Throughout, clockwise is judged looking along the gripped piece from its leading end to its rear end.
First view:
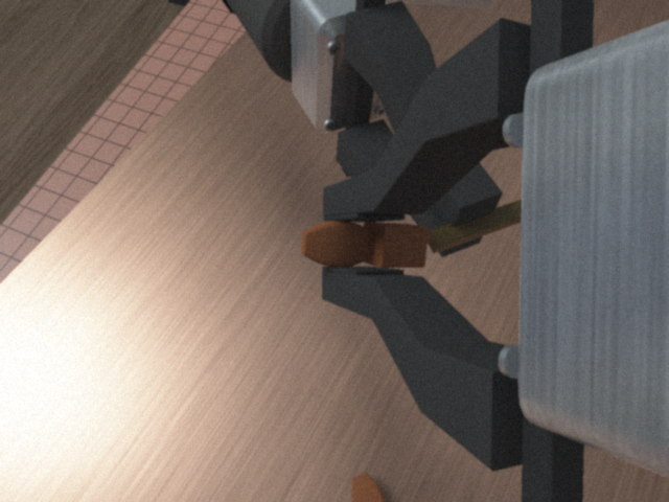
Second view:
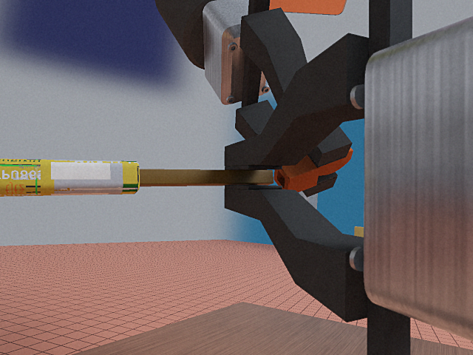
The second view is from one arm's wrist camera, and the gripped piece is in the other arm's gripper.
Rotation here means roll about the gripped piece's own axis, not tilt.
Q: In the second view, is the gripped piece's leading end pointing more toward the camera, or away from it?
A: toward
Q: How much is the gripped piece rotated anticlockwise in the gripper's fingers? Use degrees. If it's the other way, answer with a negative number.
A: 7
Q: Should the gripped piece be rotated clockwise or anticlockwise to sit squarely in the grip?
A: clockwise
